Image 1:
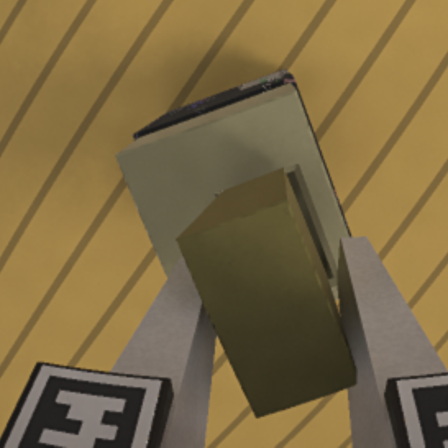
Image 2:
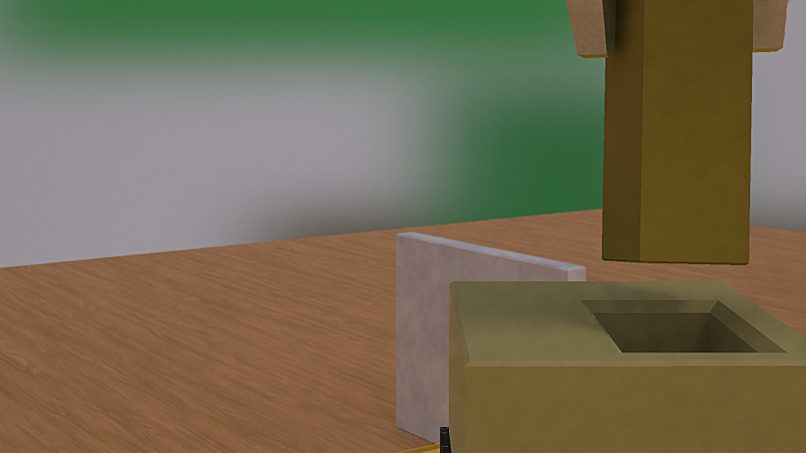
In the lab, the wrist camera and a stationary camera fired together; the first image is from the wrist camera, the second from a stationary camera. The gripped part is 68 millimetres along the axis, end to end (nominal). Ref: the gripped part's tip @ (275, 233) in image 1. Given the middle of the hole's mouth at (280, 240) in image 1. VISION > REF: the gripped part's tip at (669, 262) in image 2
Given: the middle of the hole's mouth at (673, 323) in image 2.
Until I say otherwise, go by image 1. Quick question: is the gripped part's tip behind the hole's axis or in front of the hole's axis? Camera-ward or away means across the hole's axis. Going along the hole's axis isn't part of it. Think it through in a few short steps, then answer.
Image 1: tip at (275, 233), hole at (280, 240)
Image 2: tip at (669, 262), hole at (673, 323)
Let g be the gap along the axis, d the offset away from image 1's camera, and s the offset to the right in image 1
s ≈ -1.3 mm
In image 1 it looks -2.3 mm out along the axis: 0.35 g + 0.94 d + 0.01 s = -2.3
In image 2 it looks 10.6 mm out along the axis: 0.98 g - 0.21 d - 0.01 s = 10.6
Solving: g = 9.5 mm, d = -6.0 mm
Answer: In front
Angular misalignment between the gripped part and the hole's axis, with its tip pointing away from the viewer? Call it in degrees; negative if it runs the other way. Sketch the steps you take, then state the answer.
Tip at (275, 233)
50 mm back along its center line: (272, 283)
If it were straight, that would be at (281, 321)
The difference has a component of 36.2 px toward the viewer
At about 4.7 px/mm, that's 36.2 / 4.7 = 7.7 mm
Its tail end leans asin(7.7 / 50) = 9° that way, so its tip points away from the viewer
Answer: 9
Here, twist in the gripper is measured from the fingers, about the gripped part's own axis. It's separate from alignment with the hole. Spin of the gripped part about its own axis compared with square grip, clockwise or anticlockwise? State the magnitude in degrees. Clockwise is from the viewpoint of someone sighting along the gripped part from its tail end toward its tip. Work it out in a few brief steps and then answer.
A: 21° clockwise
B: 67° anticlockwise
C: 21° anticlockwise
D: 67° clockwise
Across its tip, its midline runs from (245, 244) to (305, 221)
Square in the fingers, that would run from (243, 232) to (307, 232)
So it's rolled about 21° anticlockwise
Answer: C
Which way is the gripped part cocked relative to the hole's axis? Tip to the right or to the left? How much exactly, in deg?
1° right
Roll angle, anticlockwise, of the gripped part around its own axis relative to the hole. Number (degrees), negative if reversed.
1
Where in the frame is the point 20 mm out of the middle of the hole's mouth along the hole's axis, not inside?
(282, 267)
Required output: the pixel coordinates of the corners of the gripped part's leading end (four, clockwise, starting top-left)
(223, 190), (283, 167), (326, 273), (266, 295)
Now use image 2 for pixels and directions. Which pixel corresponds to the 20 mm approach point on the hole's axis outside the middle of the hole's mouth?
(676, 206)
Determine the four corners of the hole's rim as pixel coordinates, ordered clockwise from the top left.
(592, 302), (710, 302), (770, 349), (629, 349)
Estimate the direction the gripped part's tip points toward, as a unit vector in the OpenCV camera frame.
[-0.02, 1.00, -0.02]
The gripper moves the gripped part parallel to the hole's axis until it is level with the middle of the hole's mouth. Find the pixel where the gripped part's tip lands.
(667, 316)
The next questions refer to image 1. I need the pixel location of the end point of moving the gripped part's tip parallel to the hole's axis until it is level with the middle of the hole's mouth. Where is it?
(274, 222)
